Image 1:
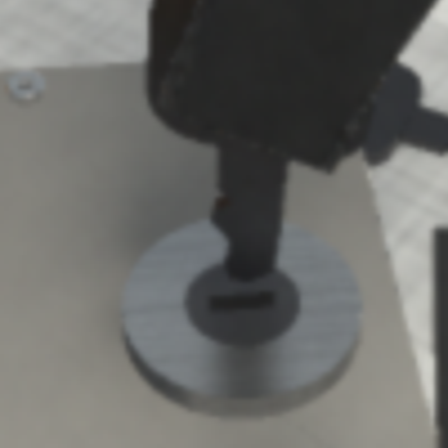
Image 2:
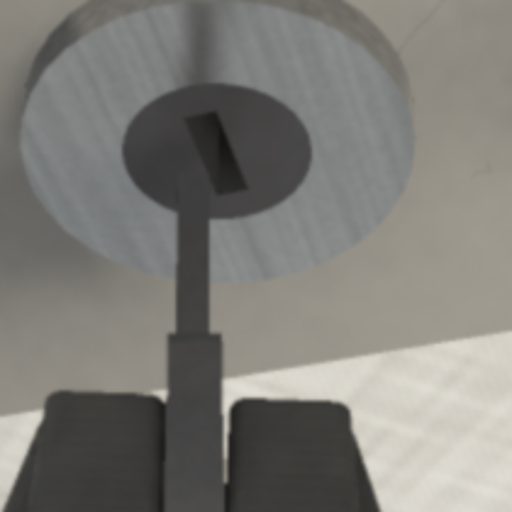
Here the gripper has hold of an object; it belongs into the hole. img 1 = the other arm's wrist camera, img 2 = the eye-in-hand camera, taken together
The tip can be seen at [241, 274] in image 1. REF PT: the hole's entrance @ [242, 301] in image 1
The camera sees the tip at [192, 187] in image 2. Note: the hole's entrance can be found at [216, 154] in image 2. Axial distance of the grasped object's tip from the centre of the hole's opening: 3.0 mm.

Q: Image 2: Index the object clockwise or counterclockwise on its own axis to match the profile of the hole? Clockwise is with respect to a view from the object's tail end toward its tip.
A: counterclockwise

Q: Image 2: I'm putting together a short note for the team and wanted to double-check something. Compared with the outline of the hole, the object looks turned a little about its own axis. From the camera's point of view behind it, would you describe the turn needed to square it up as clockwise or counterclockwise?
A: Counterclockwise
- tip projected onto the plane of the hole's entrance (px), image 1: [241, 290]
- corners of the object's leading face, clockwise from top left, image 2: [177, 174], [208, 175], [207, 200], [177, 199]

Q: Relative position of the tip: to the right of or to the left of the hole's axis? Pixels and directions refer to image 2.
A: left

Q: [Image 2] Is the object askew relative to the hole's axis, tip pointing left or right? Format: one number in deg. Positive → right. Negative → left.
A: -1
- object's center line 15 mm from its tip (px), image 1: [250, 189]

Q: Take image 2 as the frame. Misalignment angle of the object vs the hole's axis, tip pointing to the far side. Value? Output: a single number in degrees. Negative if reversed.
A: 3
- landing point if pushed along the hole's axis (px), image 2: [193, 158]
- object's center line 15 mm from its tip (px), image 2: [191, 336]
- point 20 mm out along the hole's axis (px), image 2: [210, 362]
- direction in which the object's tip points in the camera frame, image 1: [-0.10, 0.77, 0.63]

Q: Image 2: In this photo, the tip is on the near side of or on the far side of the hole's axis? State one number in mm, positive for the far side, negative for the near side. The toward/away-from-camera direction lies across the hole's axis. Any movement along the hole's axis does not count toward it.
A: 0.6

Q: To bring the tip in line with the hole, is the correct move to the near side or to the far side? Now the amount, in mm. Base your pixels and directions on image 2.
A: 0.6 mm to the near side
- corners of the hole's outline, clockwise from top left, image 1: [207, 297], [275, 291], [278, 306], [209, 312]

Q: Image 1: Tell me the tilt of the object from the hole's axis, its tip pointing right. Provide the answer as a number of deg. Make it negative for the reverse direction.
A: -3

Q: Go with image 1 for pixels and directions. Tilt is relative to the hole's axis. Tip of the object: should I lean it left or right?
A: Right.

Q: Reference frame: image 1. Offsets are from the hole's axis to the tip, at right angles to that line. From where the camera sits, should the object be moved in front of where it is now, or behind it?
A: in front

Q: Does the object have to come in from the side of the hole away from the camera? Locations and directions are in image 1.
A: Yes
